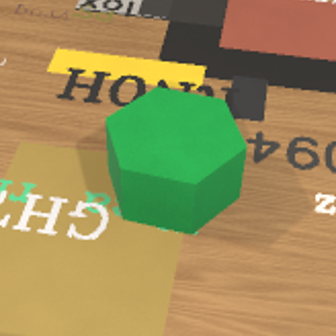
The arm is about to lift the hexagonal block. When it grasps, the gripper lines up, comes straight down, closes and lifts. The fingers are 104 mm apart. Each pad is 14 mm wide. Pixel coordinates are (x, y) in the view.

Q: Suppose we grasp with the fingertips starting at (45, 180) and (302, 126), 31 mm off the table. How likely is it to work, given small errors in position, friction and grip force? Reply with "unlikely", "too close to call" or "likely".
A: too close to call
